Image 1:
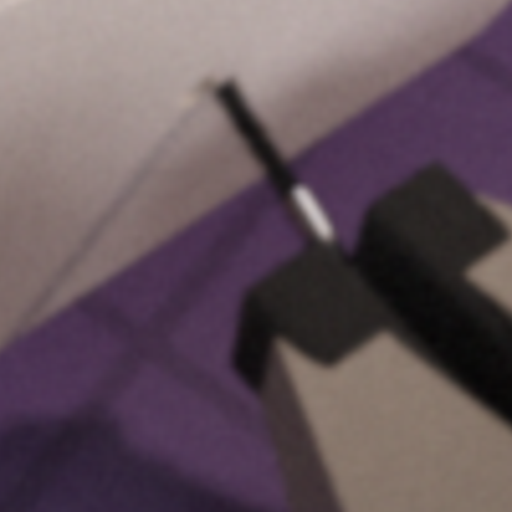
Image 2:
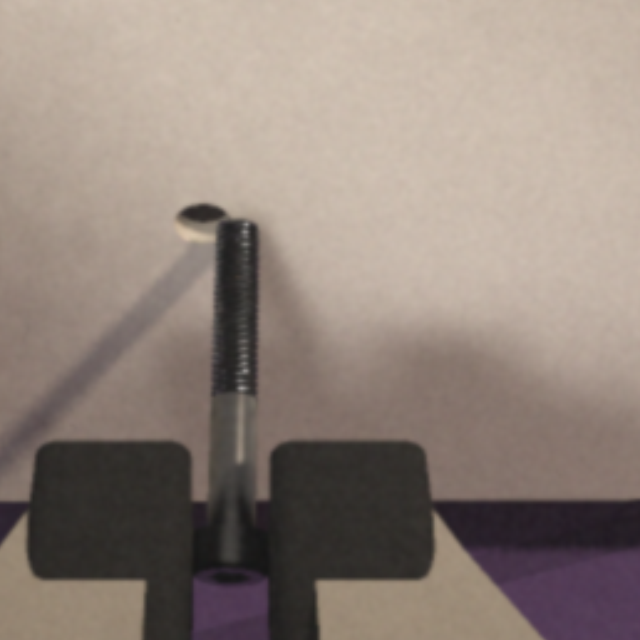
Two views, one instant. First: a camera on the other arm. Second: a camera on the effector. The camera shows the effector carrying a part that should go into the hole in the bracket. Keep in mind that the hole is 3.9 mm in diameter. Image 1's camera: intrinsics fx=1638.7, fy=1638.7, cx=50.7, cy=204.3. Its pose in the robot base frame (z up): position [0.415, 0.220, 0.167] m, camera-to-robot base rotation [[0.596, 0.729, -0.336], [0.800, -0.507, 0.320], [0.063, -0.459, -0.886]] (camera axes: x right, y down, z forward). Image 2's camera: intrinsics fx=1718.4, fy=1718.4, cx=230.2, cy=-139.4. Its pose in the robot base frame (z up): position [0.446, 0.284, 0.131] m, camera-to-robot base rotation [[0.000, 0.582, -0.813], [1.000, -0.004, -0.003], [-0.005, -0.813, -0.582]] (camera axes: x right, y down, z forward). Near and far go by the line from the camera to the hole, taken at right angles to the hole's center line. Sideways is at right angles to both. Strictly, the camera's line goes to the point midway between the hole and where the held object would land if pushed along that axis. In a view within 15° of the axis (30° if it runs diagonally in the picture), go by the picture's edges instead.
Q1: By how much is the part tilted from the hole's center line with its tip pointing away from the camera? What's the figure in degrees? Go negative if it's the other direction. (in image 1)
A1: -15

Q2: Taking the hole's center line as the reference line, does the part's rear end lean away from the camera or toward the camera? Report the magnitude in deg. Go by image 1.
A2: Away, 15°
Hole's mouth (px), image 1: x=197, y=93
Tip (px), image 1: x=221, y=83
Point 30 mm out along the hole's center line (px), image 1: x=426, y=352
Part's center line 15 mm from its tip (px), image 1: x=313, y=227
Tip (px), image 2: x=237, y=226
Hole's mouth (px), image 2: x=203, y=223
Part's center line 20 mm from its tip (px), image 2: x=230, y=541
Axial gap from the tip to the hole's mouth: 0.6 mm
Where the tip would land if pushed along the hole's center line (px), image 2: x=237, y=220
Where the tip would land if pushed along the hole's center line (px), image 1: x=217, y=78

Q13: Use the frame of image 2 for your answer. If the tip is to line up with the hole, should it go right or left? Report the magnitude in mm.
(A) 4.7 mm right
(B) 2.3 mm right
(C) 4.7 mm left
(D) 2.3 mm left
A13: D

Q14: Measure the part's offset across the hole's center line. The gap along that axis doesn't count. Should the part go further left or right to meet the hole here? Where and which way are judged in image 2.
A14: left
